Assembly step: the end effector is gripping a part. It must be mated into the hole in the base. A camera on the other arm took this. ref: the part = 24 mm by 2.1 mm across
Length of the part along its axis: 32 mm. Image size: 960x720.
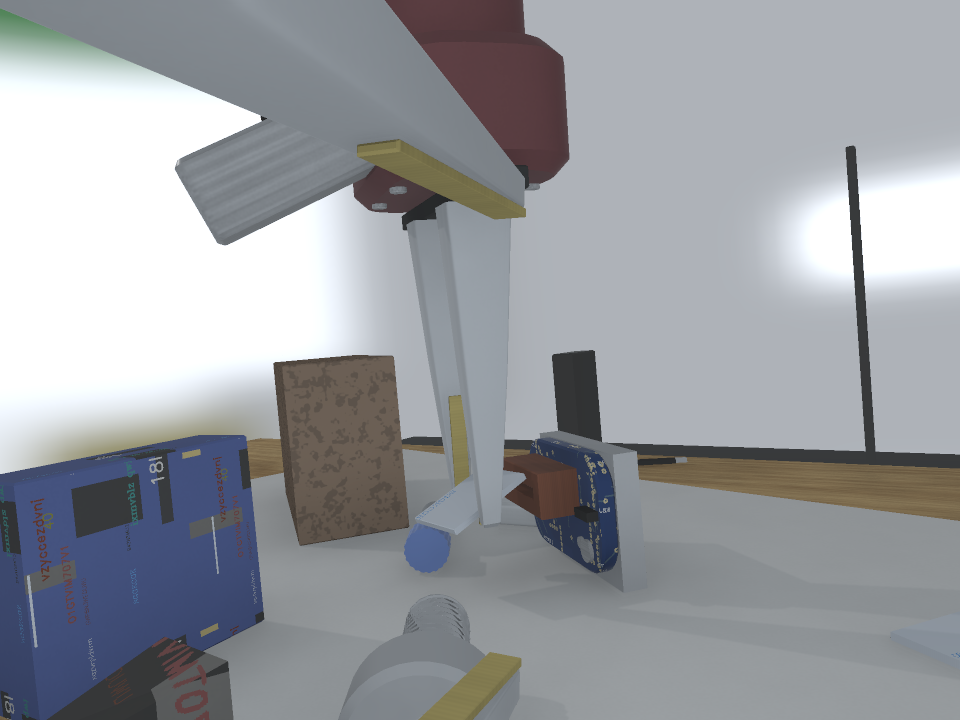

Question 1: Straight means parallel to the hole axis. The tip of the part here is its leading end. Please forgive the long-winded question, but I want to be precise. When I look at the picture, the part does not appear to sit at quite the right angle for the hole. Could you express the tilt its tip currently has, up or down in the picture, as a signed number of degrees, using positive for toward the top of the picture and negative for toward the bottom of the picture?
+25.8°
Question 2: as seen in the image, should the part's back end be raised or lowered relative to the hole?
it should be raised.
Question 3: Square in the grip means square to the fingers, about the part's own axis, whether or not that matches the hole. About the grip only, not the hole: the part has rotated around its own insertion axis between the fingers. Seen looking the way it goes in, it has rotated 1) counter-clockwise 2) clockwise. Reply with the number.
2
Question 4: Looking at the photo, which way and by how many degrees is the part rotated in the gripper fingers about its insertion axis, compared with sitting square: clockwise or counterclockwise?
clockwise, 3.8°
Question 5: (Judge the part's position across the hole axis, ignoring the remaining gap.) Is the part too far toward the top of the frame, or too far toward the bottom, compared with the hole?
Too far toward the top
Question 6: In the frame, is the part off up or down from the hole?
up
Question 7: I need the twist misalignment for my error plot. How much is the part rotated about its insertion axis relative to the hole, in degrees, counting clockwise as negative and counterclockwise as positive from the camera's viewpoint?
-3.2°
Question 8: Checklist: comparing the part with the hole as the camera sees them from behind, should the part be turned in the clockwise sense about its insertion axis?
No
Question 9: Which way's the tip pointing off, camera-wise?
Away from the camera.
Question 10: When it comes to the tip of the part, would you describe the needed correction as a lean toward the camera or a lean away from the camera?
Toward
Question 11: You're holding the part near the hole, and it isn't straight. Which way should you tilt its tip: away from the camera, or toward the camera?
toward
